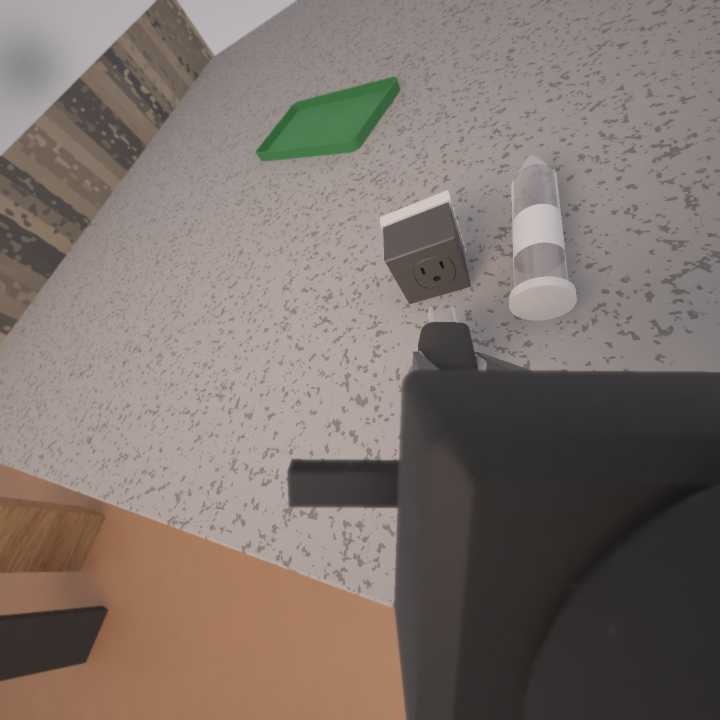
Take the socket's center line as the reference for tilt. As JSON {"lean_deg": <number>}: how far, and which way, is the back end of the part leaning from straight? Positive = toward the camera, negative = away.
{"lean_deg": 7.4}

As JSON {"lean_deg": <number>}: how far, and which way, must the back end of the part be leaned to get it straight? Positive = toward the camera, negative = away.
{"lean_deg": -7.4}

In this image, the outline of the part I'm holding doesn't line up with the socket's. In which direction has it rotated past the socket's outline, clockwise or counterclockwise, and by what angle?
Clockwise, 26.6°.

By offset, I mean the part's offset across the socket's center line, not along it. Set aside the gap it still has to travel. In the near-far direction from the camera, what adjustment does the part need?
Move it farther from the camera.
